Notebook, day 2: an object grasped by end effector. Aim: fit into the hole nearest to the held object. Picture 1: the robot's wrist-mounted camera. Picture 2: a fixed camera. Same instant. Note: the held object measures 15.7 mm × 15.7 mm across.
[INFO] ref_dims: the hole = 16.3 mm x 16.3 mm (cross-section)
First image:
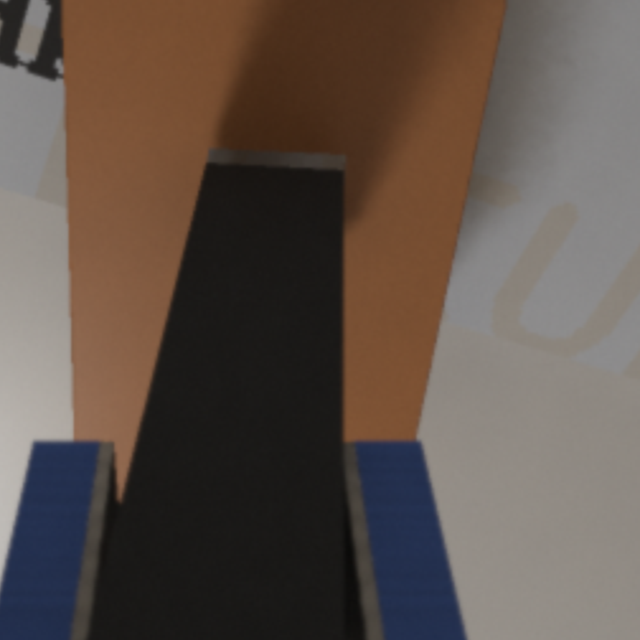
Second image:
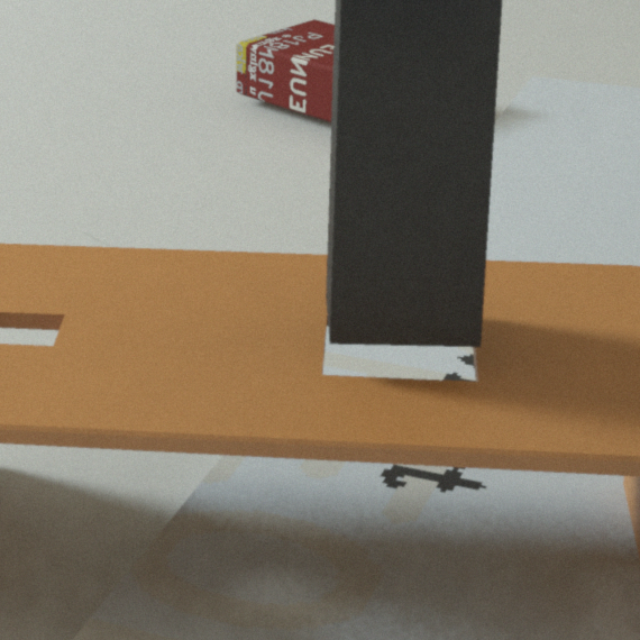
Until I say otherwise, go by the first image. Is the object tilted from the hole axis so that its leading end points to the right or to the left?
Right
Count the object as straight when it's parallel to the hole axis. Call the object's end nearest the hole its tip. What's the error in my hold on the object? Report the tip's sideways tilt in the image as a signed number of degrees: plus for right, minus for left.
6°
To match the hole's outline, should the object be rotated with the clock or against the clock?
with
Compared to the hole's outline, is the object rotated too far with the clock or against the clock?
against
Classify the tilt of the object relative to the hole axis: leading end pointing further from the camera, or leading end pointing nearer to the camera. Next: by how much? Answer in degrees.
Further, 1°
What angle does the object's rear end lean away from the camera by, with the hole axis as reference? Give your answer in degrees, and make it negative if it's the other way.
-1
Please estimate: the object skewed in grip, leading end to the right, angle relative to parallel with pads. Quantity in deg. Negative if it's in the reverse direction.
6
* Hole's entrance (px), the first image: (272, 211)
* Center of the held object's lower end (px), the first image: (273, 224)
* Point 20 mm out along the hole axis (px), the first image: (281, 318)
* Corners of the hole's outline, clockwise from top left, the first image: (208, 148), (348, 155), (333, 269), (201, 263)
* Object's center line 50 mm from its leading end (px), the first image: (228, 605)
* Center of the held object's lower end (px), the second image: (400, 321)
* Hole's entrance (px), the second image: (399, 344)
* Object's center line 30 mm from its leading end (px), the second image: (412, 47)
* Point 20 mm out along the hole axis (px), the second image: (408, 172)
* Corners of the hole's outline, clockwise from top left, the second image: (327, 309), (472, 315), (478, 381), (322, 374)
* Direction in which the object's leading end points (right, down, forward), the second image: [0.01, 0.94, 0.33]
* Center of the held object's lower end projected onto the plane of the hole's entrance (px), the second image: (399, 343)
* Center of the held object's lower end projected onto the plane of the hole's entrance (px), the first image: (272, 211)
